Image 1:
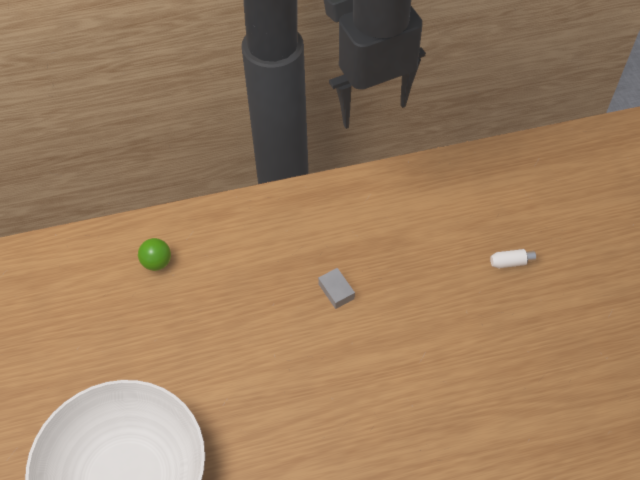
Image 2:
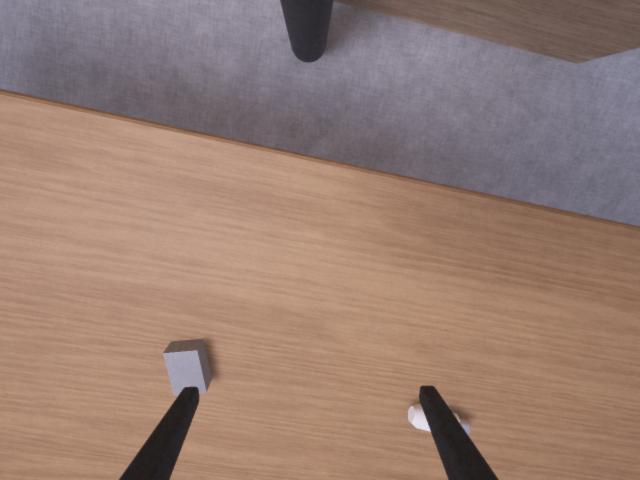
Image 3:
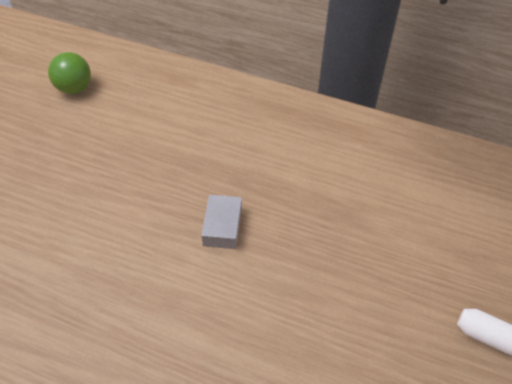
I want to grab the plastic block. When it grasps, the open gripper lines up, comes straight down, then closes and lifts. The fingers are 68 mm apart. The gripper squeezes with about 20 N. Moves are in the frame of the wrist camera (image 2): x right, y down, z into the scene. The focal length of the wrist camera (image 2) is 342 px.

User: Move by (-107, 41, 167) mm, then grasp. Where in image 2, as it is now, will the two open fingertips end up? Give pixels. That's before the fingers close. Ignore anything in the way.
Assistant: (139, 351) and (225, 350)

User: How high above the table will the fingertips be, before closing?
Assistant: 9 mm

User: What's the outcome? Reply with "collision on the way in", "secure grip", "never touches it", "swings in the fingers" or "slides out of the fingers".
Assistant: secure grip

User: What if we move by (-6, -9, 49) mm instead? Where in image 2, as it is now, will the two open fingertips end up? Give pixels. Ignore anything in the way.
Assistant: (223, 324) and (374, 324)

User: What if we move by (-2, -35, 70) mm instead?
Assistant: (244, 263) and (377, 264)

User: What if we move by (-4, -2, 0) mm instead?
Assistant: (184, 386) and (405, 384)
